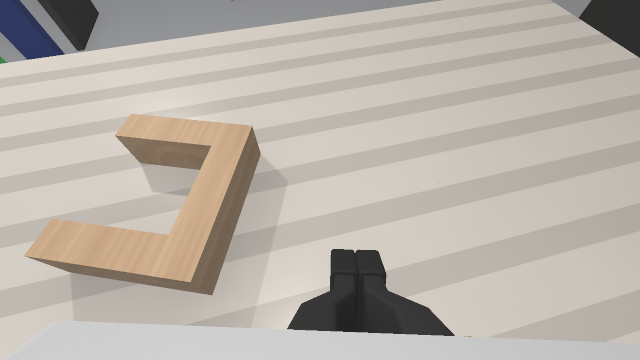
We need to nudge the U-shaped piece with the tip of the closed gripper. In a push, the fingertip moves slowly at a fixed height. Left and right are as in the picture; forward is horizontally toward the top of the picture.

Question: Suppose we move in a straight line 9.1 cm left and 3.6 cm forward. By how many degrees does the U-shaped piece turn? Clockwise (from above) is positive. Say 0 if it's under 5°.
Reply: 25

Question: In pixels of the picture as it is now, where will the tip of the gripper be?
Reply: (146, 199)
